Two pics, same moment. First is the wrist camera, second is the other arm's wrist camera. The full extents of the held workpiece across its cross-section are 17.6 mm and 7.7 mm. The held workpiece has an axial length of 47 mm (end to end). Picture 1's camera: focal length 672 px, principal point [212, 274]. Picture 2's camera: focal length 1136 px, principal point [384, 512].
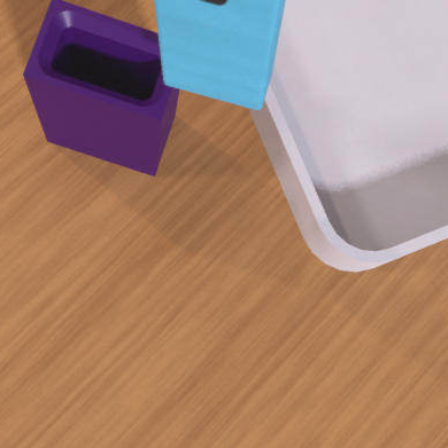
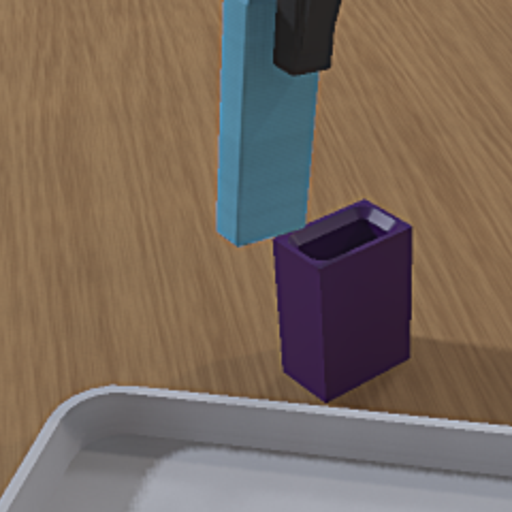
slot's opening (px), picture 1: [106, 58]
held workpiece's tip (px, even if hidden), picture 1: [217, 81]
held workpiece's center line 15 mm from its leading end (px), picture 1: [219, 30]
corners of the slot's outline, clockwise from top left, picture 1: [63, 18], [165, 52], [149, 98], [46, 64]
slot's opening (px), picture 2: [343, 232]
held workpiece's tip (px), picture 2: [261, 232]
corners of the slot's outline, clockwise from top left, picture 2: [293, 239], [363, 208], [391, 225], [321, 257]
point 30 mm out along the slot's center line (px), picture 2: [339, 96]
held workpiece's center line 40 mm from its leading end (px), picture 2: [273, 30]
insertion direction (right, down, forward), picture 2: [0.00, 0.72, 0.70]
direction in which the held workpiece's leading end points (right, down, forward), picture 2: [-0.13, 0.74, 0.66]
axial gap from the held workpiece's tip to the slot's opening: 7.6 mm
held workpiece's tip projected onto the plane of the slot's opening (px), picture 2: [263, 264]
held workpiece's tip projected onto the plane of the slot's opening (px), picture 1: [212, 98]
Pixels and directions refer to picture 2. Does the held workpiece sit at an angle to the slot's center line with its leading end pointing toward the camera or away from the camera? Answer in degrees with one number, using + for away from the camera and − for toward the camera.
-2
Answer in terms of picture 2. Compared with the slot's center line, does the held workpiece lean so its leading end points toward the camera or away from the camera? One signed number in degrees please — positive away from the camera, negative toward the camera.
-2
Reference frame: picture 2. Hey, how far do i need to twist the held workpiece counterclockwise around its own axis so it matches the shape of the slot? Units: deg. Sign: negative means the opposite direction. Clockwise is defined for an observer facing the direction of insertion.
0
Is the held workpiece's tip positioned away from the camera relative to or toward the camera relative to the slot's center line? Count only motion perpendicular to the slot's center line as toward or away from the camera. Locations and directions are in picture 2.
toward
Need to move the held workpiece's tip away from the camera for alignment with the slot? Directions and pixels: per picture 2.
yes
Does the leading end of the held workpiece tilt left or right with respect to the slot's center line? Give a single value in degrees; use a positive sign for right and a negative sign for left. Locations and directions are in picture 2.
-7
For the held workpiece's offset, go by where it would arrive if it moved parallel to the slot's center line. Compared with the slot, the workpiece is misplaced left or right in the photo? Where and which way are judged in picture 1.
Right
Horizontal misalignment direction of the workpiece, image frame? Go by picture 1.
right
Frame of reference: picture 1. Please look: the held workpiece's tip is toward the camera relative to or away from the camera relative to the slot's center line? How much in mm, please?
toward, 5.3 mm
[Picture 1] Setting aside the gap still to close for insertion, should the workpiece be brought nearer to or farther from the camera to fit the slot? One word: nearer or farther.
farther
